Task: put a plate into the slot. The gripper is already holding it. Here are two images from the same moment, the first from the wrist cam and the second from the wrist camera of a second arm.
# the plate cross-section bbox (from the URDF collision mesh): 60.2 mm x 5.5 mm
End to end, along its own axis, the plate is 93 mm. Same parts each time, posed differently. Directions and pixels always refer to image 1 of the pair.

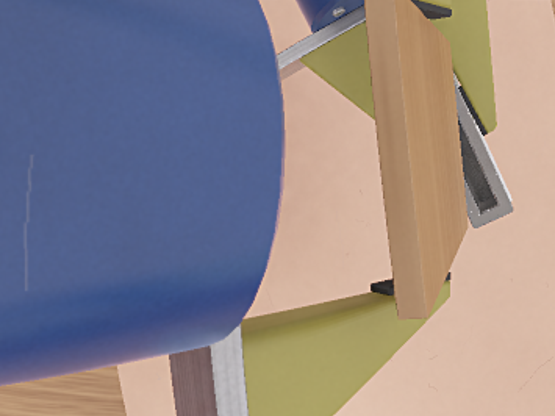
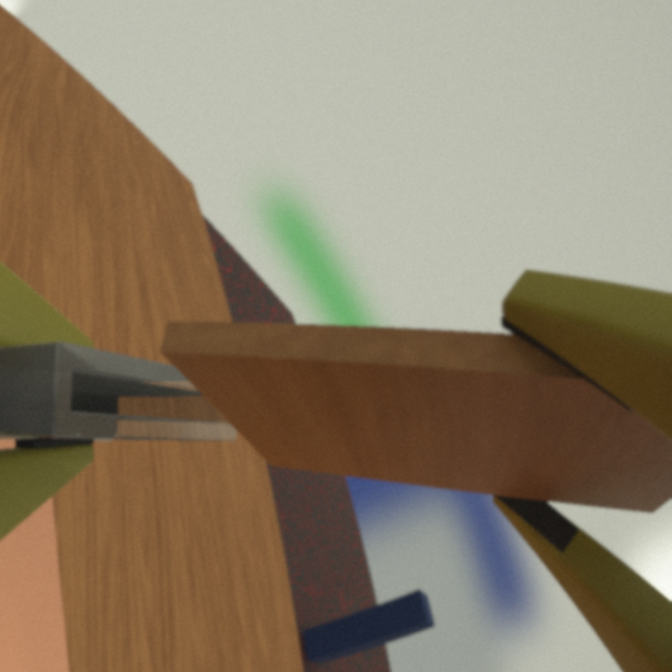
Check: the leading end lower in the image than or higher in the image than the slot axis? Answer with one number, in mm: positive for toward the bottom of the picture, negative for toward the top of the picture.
2.7

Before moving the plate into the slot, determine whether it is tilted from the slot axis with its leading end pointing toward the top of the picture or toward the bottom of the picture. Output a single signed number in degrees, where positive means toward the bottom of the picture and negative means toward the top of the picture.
-3

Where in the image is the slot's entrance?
[452, 128]

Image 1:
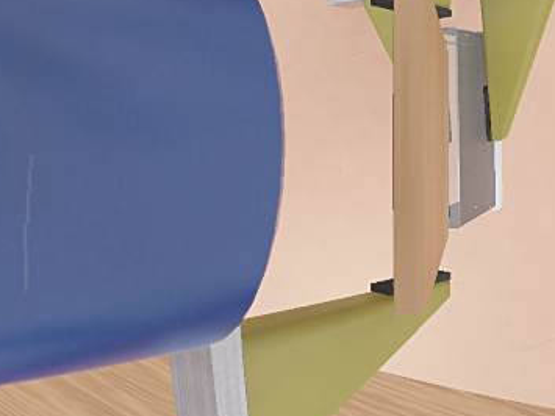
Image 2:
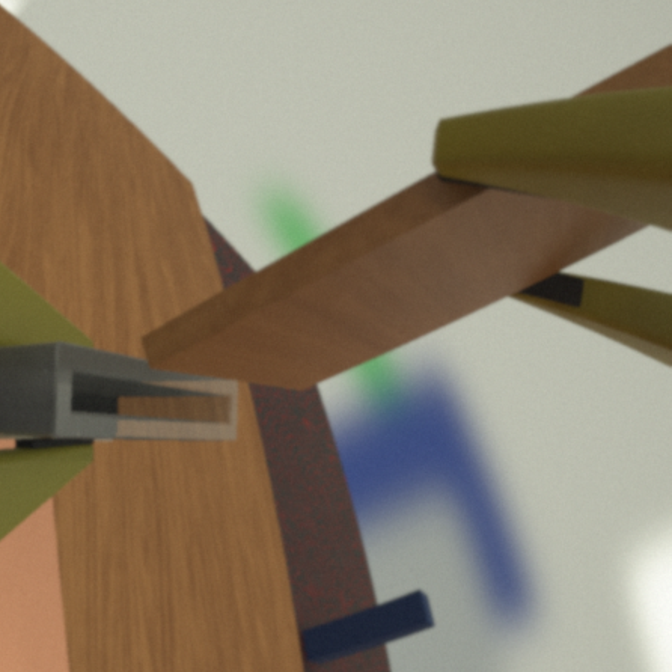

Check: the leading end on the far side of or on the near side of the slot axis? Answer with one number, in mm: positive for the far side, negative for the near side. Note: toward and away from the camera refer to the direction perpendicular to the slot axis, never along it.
-5.9

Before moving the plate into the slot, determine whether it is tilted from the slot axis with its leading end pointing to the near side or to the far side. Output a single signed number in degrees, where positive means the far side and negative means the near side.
21

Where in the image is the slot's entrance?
[437, 129]

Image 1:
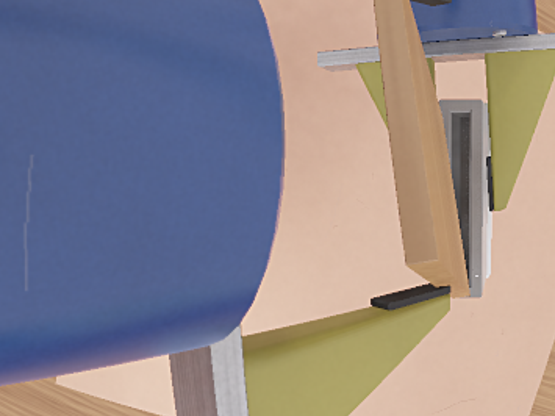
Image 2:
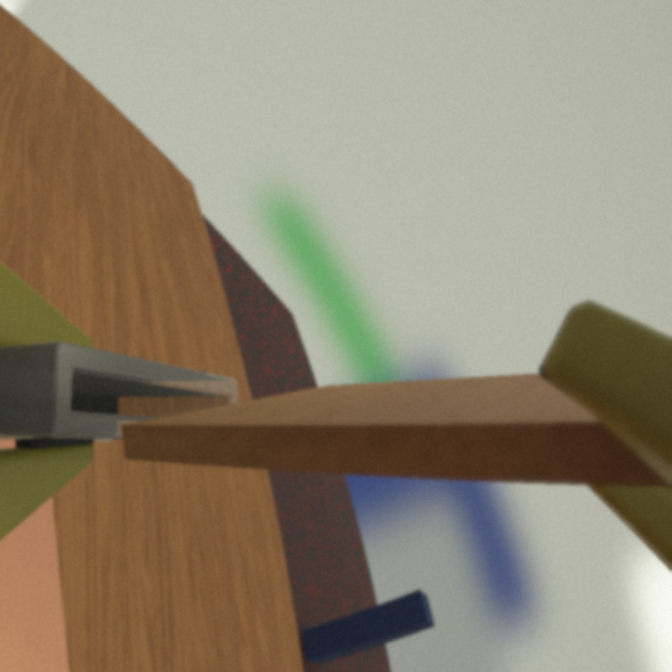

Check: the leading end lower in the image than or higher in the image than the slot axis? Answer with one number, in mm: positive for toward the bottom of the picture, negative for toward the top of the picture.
-0.1

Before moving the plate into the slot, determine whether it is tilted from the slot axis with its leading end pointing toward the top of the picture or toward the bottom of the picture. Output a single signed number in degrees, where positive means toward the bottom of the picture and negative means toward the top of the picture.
18

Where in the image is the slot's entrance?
[460, 200]
